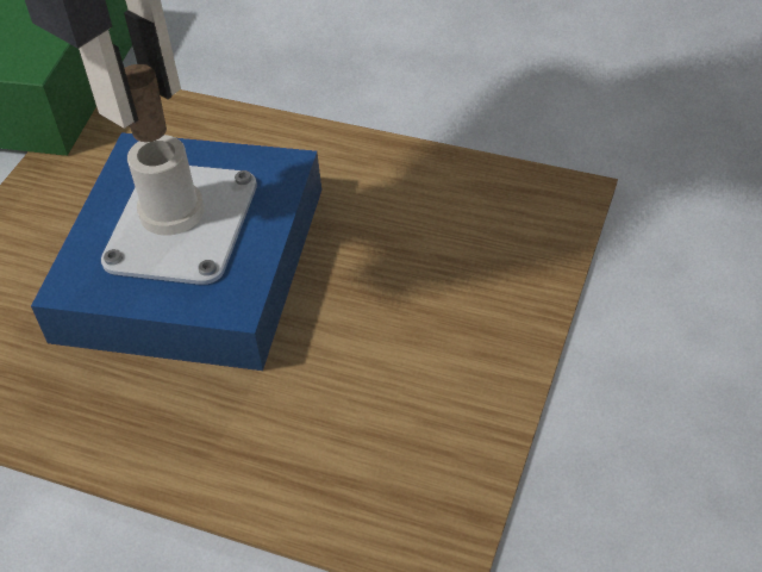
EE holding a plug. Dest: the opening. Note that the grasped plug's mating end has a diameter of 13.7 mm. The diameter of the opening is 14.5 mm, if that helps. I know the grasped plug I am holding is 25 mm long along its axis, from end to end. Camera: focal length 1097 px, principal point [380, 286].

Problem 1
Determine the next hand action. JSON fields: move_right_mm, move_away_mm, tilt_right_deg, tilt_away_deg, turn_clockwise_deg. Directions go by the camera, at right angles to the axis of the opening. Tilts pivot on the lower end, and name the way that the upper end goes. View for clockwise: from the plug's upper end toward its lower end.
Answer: {"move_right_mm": 0.1, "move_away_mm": -0.2, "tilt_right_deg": 0, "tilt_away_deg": 0, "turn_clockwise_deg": 0}

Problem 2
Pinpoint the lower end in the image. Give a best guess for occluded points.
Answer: [149, 130]

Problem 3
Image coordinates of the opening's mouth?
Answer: [156, 153]

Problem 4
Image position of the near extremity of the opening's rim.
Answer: [159, 165]

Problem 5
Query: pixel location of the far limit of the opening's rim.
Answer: [152, 141]

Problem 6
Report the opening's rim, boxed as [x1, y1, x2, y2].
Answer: [136, 140, 175, 166]

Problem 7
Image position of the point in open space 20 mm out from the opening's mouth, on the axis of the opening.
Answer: [144, 111]

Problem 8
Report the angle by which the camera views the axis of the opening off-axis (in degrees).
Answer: 50.2°

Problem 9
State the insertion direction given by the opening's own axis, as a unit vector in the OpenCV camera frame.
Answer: [0.05, 0.66, 0.75]

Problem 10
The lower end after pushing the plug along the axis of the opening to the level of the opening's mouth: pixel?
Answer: [155, 152]

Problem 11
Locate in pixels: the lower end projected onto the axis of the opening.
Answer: [150, 131]
